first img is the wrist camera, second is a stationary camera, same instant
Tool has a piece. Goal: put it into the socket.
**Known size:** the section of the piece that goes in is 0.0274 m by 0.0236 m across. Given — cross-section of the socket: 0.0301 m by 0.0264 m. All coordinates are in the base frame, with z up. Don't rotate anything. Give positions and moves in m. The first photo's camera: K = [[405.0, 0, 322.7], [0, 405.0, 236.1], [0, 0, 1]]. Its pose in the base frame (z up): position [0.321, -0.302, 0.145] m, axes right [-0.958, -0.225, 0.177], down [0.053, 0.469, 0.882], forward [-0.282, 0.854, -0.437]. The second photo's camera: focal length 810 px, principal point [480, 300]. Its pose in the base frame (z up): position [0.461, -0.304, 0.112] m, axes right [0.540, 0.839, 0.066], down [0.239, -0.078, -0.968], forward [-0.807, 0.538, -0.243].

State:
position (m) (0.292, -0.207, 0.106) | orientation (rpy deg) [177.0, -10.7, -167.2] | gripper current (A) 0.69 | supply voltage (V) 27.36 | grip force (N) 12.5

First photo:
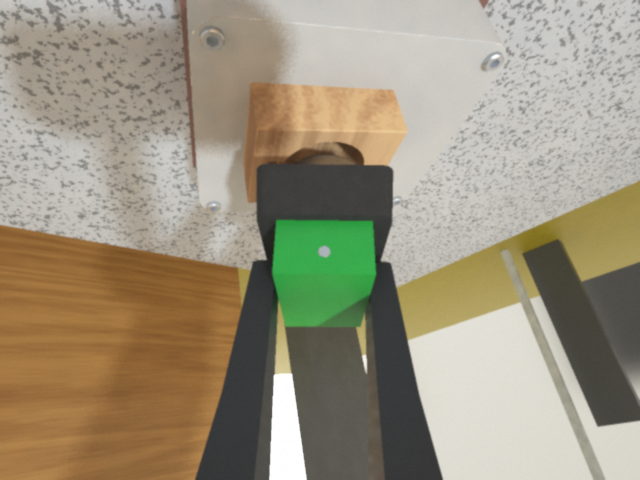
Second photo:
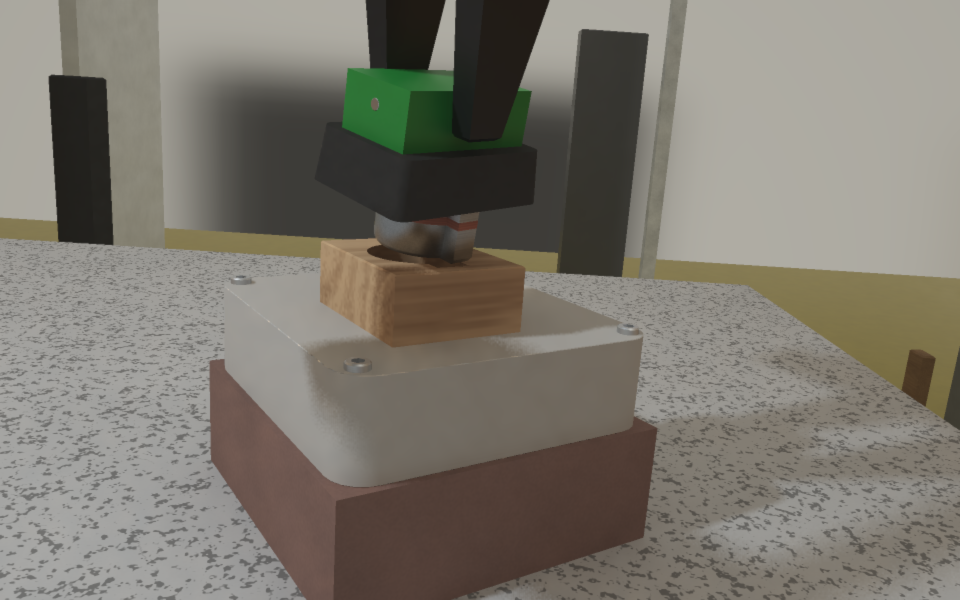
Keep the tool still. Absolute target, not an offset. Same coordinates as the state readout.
(0.292, -0.207, 0.106)
